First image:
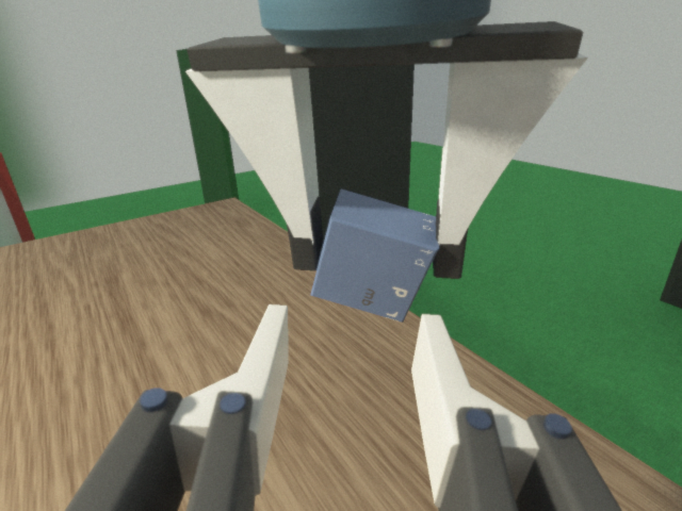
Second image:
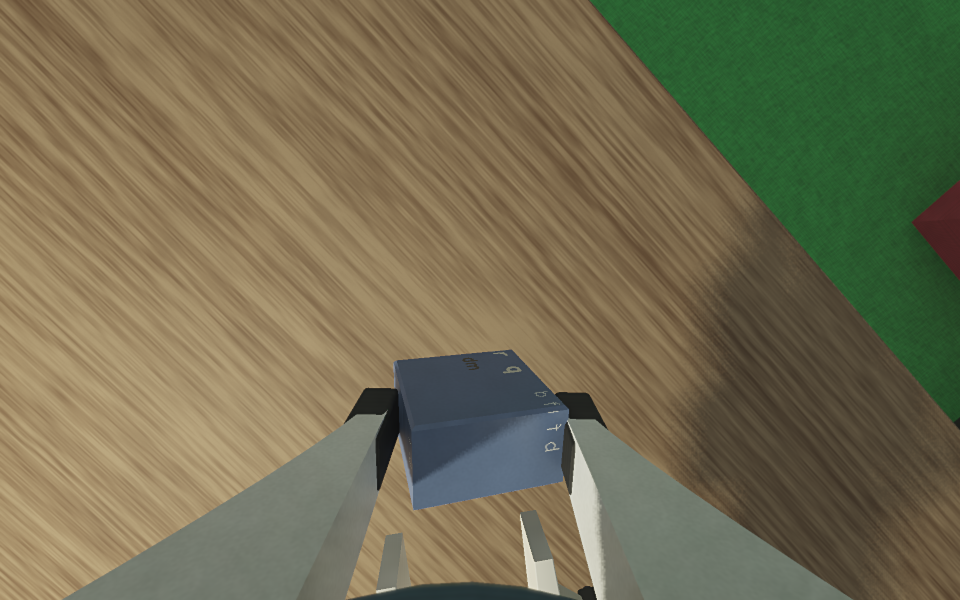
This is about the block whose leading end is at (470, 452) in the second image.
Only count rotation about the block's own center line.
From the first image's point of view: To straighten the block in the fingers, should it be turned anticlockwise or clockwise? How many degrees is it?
16.9 deg anticlockwise

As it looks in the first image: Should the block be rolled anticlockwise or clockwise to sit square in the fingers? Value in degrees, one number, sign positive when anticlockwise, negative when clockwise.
+16.9

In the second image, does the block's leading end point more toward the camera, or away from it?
away

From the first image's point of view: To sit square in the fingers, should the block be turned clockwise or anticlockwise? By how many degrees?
16.9 deg anticlockwise

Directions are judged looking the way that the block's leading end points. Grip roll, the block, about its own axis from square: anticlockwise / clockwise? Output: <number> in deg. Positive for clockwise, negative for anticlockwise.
-16.9
